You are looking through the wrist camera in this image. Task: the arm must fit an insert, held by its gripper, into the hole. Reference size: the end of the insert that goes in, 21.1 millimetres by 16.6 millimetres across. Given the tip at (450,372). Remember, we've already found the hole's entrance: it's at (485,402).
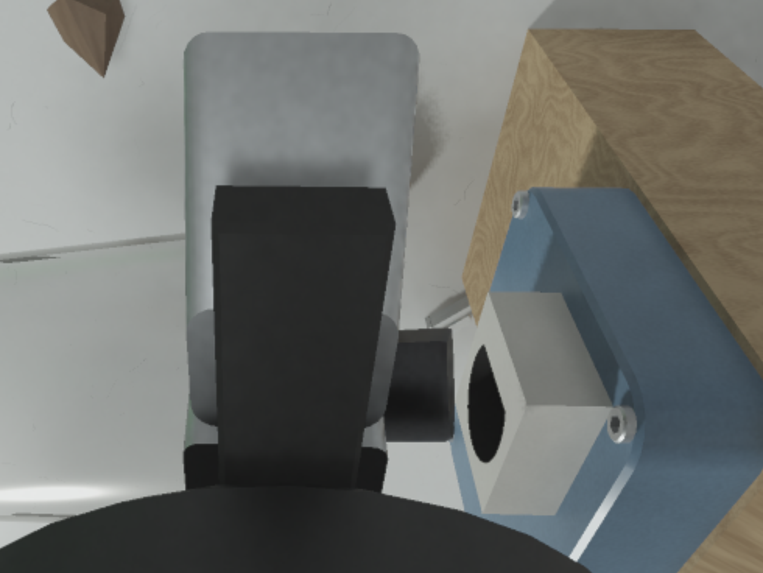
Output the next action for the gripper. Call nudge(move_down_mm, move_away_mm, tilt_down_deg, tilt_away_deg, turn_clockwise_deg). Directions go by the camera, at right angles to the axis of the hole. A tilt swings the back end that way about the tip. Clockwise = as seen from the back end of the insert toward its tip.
nudge(5.0, 29.4, -3, -18, 34)
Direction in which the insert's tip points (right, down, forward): [0.94, -0.02, -0.33]
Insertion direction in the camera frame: [1.00, 0.02, -0.03]
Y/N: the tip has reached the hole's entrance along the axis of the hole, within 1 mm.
No
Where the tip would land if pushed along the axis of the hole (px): (547,374)
